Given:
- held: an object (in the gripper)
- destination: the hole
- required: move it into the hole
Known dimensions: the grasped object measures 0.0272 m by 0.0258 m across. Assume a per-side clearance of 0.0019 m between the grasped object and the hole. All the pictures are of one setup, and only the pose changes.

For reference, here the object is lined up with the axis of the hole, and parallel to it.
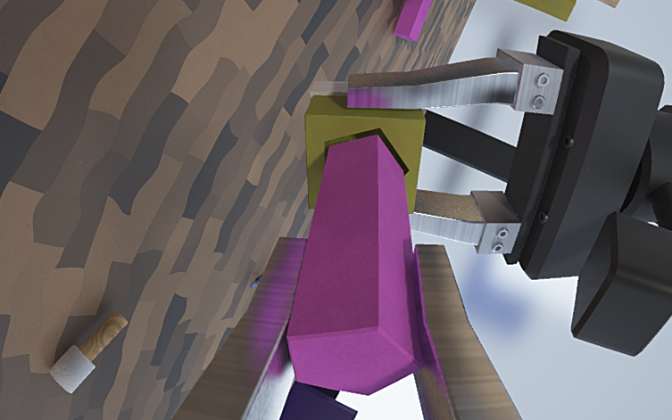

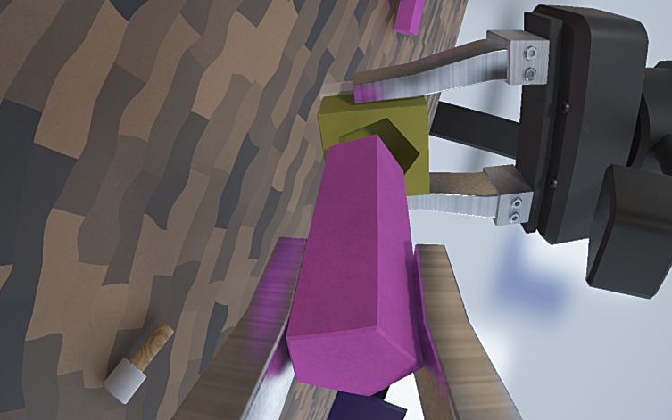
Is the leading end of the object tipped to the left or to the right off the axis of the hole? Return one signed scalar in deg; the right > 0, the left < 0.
1
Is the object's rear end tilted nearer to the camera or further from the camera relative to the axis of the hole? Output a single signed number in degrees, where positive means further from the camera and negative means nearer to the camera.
0
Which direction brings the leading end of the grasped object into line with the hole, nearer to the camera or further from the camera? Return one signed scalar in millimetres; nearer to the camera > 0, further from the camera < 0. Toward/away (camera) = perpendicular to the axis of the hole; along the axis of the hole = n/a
-1.6
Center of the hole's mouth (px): (376, 157)
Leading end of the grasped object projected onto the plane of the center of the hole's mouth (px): (363, 153)
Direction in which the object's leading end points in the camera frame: [0.04, -0.54, 0.84]

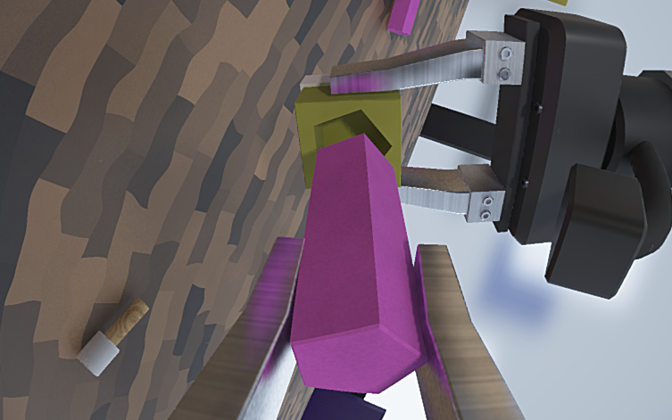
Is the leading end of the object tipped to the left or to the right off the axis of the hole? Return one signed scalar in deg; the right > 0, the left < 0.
-3
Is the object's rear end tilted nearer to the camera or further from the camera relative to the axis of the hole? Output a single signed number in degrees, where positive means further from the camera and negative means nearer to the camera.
0
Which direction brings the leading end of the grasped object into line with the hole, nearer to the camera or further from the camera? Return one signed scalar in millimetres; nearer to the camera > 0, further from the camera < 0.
-0.5
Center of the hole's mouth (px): (350, 147)
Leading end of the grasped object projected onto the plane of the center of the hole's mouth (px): (355, 146)
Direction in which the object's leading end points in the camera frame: [-0.02, -0.54, 0.84]

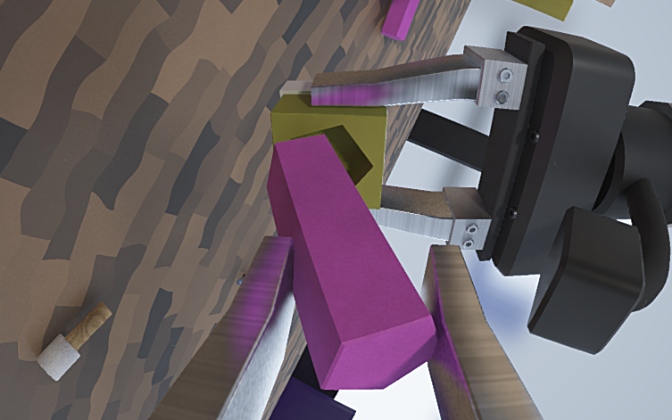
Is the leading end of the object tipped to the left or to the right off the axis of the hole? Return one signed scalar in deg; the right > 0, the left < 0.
-21
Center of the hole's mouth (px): (327, 164)
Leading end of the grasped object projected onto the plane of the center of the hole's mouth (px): (306, 158)
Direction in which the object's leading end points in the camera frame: [-0.32, -0.54, 0.78]

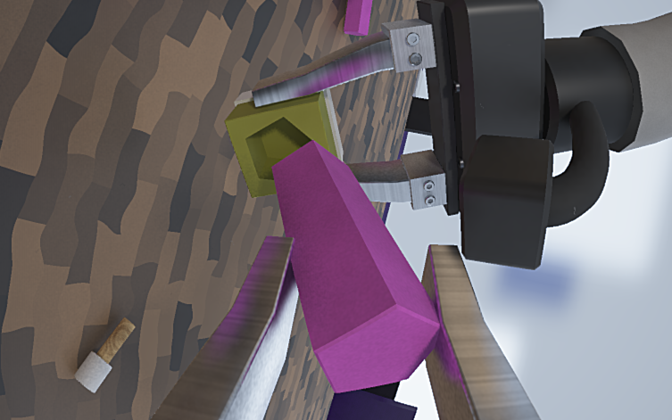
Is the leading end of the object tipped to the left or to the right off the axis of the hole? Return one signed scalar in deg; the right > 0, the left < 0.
-14
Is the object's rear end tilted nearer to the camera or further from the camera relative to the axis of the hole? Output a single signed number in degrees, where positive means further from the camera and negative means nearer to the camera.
-7
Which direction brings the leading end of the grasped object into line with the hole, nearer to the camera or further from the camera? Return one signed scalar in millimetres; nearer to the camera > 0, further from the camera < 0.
-7.3
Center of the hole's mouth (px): (281, 153)
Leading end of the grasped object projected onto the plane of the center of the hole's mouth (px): (315, 146)
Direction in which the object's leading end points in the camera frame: [-0.28, -0.47, 0.84]
